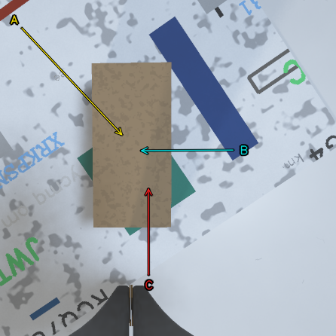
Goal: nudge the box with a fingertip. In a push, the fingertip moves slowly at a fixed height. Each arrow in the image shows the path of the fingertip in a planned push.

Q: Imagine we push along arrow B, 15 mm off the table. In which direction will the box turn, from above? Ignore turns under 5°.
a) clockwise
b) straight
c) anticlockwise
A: b
